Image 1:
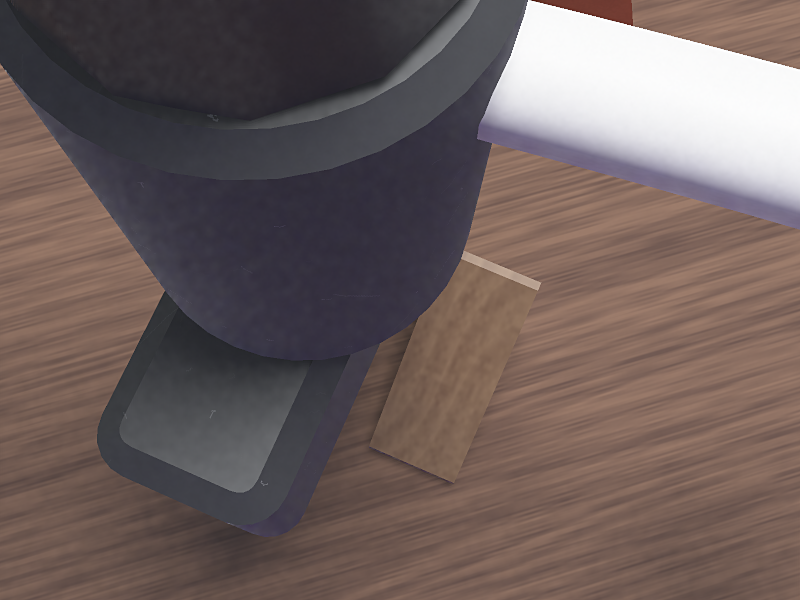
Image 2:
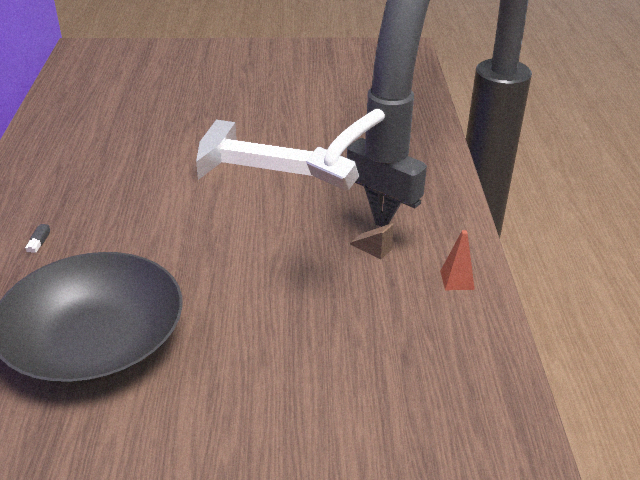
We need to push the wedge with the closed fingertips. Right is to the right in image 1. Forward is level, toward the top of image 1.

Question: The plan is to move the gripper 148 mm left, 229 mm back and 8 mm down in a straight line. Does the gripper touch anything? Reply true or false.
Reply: true
